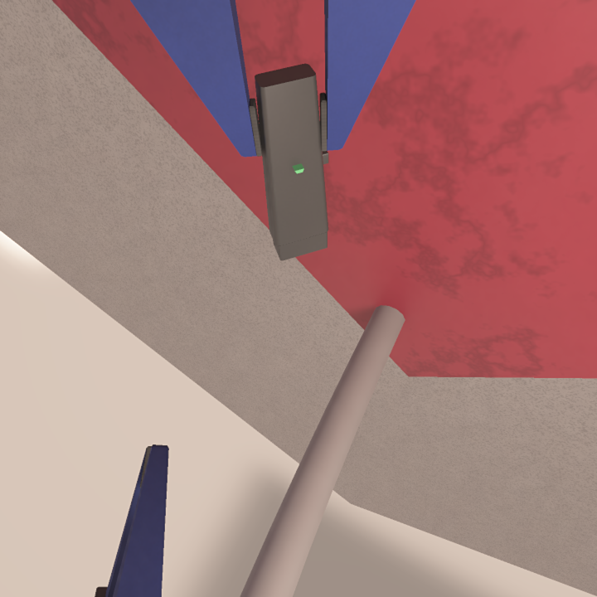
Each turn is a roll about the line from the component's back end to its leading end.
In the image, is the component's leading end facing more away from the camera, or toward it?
away
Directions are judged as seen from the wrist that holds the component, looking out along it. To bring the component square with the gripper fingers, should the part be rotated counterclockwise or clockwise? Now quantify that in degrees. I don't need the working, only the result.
clockwise, 16 degrees
